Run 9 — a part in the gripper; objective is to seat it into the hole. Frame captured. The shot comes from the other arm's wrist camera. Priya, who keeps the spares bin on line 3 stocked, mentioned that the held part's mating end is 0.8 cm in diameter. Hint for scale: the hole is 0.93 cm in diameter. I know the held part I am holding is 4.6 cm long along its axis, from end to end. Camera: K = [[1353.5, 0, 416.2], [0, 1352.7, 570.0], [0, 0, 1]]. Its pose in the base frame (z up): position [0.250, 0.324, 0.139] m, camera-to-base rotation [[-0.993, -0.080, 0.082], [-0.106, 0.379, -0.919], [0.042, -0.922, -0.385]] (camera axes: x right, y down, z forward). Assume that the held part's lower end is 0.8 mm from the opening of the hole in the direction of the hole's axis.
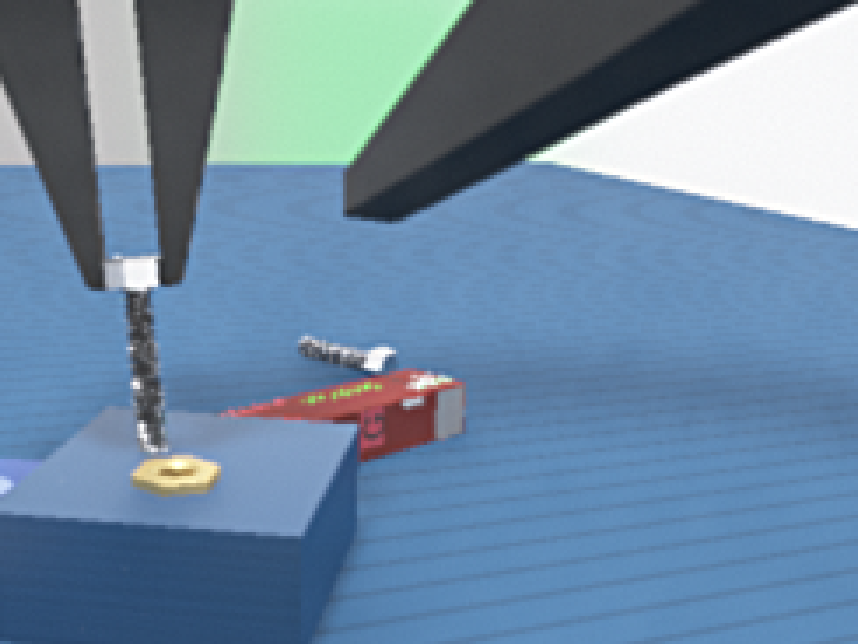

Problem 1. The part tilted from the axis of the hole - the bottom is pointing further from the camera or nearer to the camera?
Nearer
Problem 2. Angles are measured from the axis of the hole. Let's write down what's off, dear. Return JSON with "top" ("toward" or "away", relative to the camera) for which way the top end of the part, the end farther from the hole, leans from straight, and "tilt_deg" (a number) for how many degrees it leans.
{"top": "away", "tilt_deg": 9}
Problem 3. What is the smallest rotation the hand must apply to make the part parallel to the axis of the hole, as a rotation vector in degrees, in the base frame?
[-8, -7, 0]
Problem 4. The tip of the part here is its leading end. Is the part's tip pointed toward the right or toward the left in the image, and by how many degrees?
Toward the right, 4°
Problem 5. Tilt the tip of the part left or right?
Left
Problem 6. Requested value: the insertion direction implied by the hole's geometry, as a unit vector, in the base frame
[0.00, 0.00, -1.00]
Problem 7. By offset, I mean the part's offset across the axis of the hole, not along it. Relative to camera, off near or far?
Far
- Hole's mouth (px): (176, 469)
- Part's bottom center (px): (153, 450)
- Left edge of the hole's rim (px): (156, 469)
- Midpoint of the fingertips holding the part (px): (136, 287)
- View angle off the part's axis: 82 deg
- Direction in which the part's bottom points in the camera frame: [0.06, 0.97, 0.25]
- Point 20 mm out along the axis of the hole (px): (173, 387)
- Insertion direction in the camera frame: [-0.04, 0.92, 0.38]
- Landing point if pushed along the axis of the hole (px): (153, 453)
